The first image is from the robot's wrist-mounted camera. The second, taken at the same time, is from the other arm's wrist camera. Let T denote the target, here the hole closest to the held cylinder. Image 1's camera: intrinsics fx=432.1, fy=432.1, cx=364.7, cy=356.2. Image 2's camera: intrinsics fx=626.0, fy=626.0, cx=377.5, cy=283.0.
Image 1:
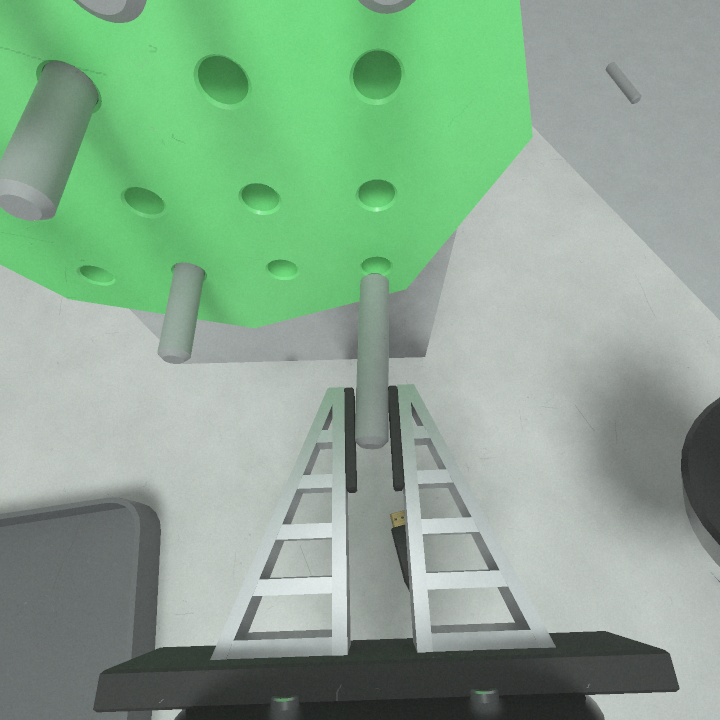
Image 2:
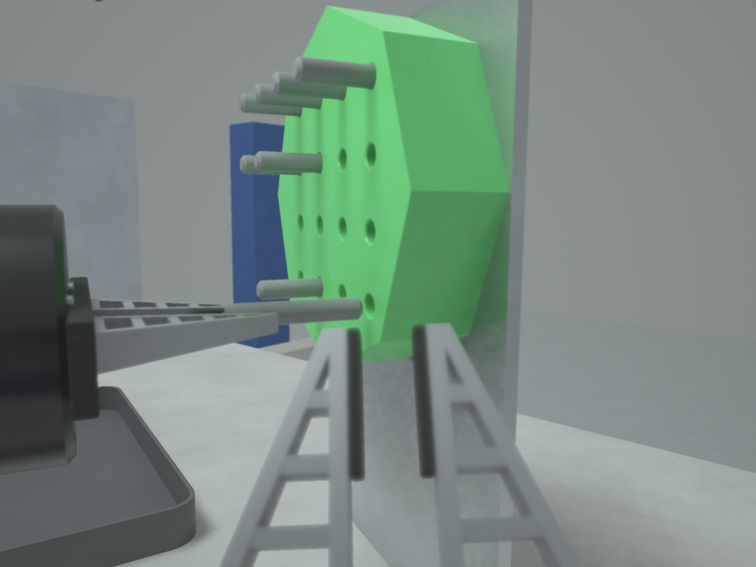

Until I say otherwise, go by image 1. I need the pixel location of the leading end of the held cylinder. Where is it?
(374, 278)

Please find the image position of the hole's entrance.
(376, 267)

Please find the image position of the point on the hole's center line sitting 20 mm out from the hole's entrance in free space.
(378, 329)

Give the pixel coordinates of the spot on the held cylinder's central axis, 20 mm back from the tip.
(373, 341)

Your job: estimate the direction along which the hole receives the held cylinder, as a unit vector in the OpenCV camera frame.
[-0.02, -0.91, 0.42]

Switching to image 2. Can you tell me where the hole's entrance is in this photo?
(369, 306)

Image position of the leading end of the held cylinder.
(360, 308)

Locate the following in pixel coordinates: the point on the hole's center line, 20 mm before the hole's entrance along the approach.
(316, 309)

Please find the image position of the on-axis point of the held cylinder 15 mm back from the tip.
(320, 310)

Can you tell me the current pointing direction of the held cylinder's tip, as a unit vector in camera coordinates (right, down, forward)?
[0.93, -0.04, 0.37]

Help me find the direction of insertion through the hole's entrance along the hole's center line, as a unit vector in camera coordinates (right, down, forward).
[0.91, -0.05, 0.42]

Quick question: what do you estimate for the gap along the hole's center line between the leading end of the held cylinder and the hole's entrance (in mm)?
3.3

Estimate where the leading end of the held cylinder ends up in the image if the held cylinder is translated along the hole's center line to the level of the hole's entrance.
(368, 307)

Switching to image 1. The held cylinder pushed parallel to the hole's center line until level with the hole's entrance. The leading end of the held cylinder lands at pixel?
(374, 268)

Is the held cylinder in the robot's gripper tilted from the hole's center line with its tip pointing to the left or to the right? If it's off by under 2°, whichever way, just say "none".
Right

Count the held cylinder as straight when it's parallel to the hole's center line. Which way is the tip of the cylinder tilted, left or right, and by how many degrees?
Right, 3 degrees

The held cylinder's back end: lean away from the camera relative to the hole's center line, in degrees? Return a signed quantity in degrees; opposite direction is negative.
0

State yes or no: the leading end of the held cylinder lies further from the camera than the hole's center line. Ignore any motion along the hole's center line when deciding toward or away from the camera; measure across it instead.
Yes

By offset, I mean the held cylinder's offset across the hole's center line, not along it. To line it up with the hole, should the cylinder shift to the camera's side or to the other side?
the camera's side

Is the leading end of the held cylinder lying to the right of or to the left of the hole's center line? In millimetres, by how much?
0.5 mm left

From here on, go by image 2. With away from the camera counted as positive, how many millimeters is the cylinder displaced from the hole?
0.6 mm

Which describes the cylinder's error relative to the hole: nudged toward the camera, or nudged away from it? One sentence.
It's nudged away from the camera.
